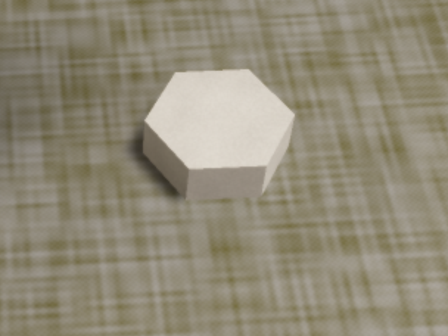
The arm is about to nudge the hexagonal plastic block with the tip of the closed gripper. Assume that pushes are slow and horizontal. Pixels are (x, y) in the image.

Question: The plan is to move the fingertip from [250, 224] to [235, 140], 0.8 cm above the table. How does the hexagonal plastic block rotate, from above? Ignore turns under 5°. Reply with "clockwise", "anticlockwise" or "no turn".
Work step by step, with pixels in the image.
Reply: In the image, it goes mostly up.
The center of mass is at [217, 133].
The push's line passes right of the center of mass.
Pushing up, right of the center of mass, turns it counterclockwise.
Answer: anticlockwise
